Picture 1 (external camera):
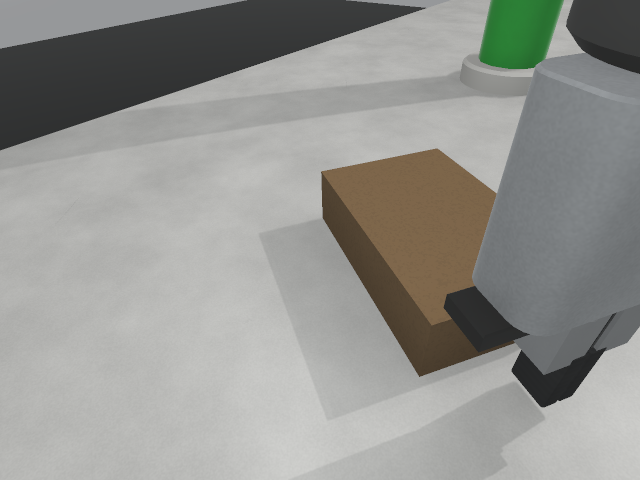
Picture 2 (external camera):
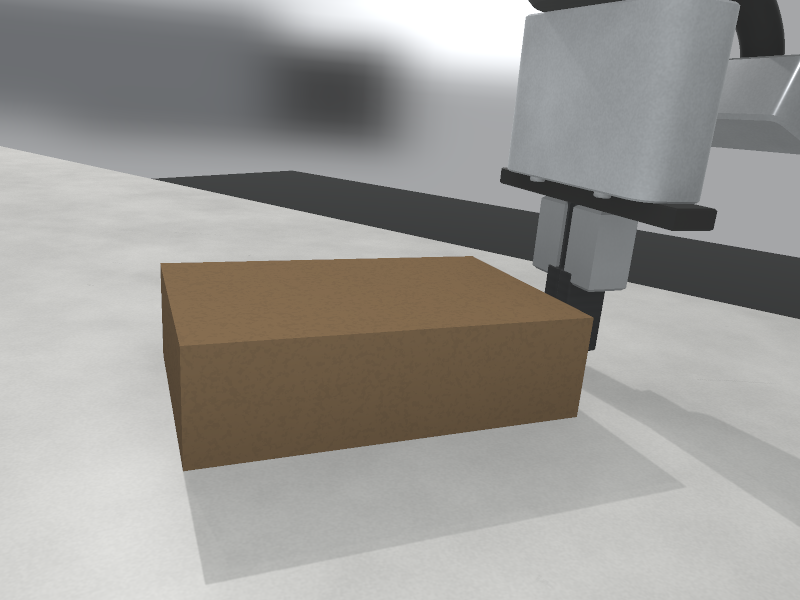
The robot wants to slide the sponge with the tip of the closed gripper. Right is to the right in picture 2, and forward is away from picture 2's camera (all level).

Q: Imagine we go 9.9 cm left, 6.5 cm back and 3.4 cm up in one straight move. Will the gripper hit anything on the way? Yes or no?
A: Yes
